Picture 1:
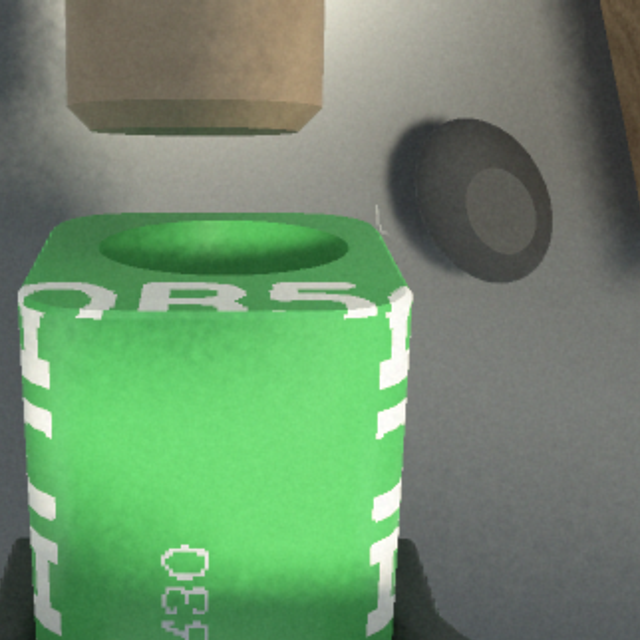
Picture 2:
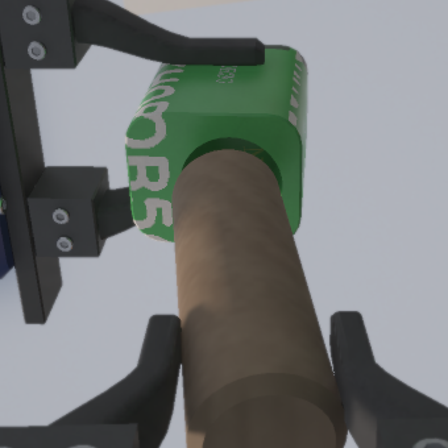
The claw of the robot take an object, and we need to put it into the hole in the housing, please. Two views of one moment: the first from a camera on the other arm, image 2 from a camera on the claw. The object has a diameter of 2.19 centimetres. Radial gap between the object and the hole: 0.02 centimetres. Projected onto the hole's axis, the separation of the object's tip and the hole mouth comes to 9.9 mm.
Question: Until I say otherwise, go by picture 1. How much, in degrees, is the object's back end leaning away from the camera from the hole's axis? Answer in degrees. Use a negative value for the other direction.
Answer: +10

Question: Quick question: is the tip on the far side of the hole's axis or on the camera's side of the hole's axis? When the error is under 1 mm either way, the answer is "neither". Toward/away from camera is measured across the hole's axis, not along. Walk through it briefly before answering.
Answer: Picture 1: tip at x=194, y=131, hole at x=223, y=245
Picture 2: tip at x=225, y=195, hole at x=231, y=185
Let g be the gap along the axis, d the offset away from picture 1's camera, and s the offset to the right in picture 1
s ≈ -2.5 mm
In picture 1 it looks 9.6 mm out along the axis: 0.98 g + 0.22 d = 9.6
In picture 2 it looks -0.7 mm across the axis (right is positive): 0.97 d + 0.23 s = -0.7
Solving: g = 9.8 mm, d = -0.1 mm
Answer: neither

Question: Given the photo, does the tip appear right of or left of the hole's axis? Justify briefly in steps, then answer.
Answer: Tip at x=194, y=131, hole at x=223, y=245
Gap along the axis ≈ 9.9 mm
Pushed straight in, it lands at x=194, y=245
Its miss has a component of 28.5 px left
Scale that way ≈ 11.25 px/mm
Offset = 28.5 / 11.25 = 2.5 mm
Answer: left
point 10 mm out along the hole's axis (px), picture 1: x=224, y=130
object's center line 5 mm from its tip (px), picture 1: x=194, y=71
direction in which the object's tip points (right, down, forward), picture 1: [0.00, 0.98, 0.21]
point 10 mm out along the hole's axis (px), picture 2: x=226, y=206
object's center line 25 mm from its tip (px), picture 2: x=236, y=256
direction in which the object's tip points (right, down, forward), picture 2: [-0.12, -0.52, 0.85]
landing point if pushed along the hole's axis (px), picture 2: x=230, y=174
